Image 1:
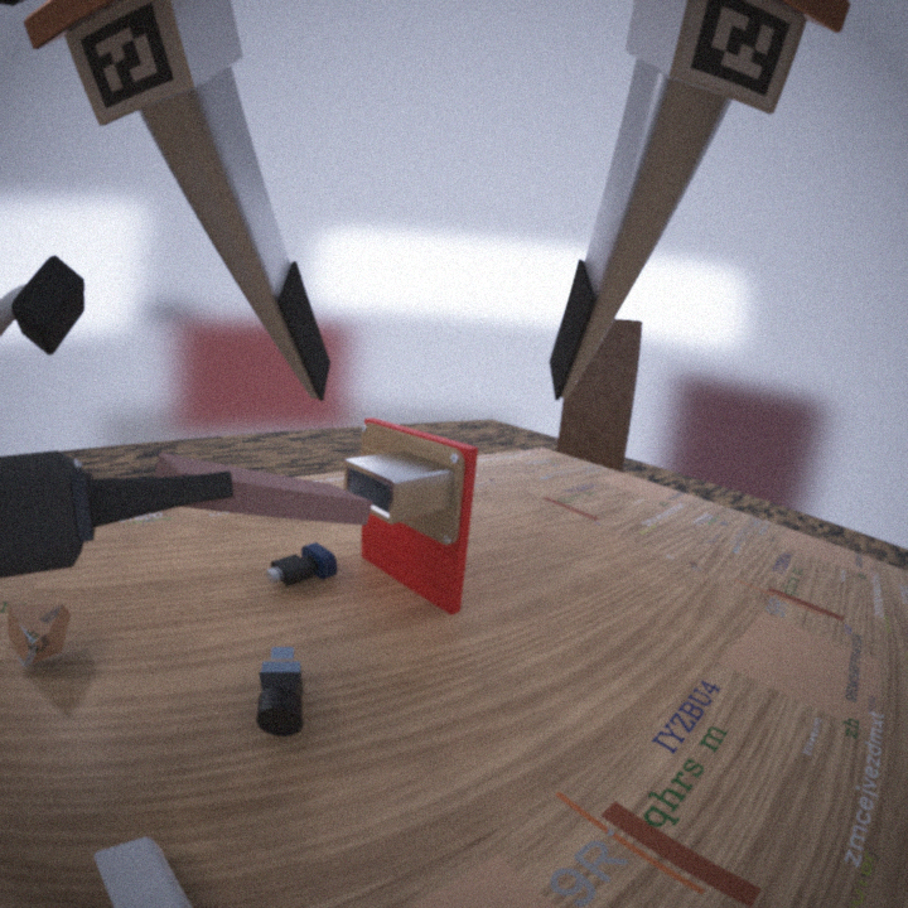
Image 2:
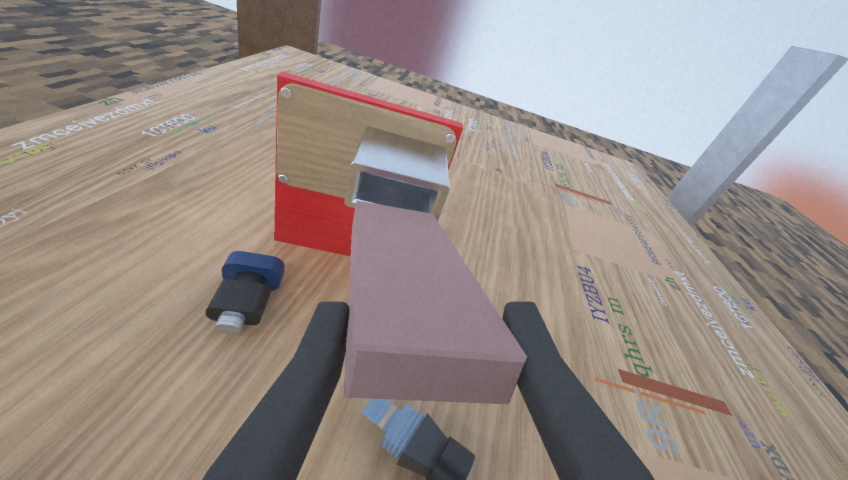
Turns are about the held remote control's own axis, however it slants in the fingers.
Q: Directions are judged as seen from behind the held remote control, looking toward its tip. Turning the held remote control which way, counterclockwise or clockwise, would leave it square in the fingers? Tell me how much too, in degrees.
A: counterclockwise, 13.1 degrees
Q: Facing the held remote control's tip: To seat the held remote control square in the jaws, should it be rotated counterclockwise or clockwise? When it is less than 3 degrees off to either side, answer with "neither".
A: clockwise
